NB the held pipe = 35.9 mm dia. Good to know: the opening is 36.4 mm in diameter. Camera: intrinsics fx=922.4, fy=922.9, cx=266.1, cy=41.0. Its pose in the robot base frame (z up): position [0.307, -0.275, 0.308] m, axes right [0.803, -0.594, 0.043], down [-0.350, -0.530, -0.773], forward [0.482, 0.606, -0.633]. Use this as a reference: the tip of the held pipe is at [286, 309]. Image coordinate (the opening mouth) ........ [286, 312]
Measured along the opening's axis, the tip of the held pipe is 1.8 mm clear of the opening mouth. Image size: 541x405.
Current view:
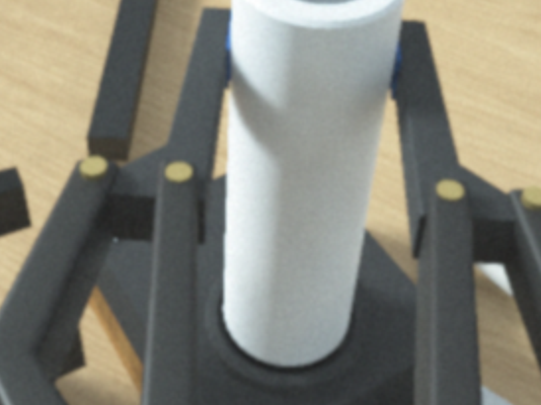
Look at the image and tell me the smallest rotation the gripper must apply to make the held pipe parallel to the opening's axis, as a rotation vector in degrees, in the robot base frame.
[0, 0, 0]
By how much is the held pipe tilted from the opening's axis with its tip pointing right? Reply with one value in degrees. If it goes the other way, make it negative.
-0.1
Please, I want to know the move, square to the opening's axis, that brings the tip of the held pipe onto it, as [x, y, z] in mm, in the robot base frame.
[0.0, 0.0, 0.0]
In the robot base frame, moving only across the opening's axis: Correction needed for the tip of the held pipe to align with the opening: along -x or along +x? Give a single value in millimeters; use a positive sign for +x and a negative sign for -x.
0.0
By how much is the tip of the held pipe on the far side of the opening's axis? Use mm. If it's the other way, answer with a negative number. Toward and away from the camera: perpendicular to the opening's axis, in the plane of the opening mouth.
0.0
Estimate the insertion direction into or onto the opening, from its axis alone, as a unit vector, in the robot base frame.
[0.00, 0.00, -1.00]
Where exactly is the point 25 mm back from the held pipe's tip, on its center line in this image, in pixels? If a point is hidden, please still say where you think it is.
[292, 254]
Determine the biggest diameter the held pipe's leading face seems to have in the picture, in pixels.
124
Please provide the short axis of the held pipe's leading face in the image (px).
106
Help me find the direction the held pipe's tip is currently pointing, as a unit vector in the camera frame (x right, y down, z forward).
[-0.05, 0.77, 0.63]
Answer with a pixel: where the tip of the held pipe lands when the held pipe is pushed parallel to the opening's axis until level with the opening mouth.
[286, 312]
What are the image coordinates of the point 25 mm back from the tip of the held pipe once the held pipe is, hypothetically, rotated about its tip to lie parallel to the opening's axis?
[292, 254]
